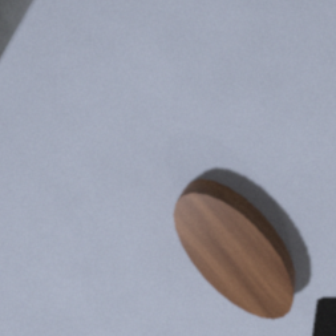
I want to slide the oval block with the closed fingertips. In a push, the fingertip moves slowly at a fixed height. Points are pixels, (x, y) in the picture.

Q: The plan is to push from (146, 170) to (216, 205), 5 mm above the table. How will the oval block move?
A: It slides, and turns clockwise by about 15° (seen from above).
